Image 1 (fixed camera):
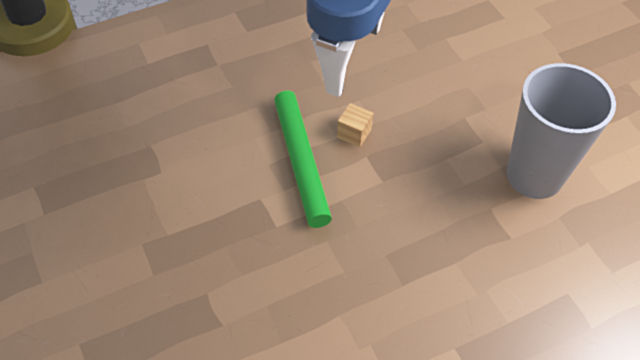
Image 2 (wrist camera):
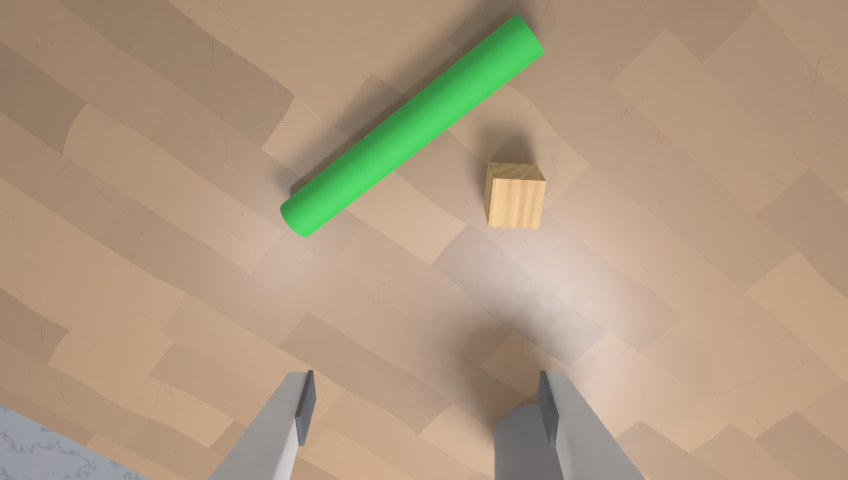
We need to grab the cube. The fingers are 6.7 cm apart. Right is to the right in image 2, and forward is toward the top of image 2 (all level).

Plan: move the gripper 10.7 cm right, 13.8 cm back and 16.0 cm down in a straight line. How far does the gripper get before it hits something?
About 17.8 cm
